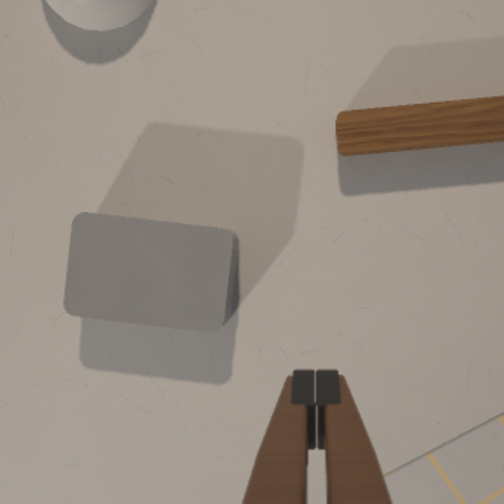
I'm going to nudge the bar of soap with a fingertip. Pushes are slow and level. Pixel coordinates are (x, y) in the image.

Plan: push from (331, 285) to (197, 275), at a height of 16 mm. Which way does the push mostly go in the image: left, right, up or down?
left

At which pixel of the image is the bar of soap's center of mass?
(154, 271)

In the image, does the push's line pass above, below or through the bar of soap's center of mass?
Through it

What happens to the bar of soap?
It slides along with almost no turn.
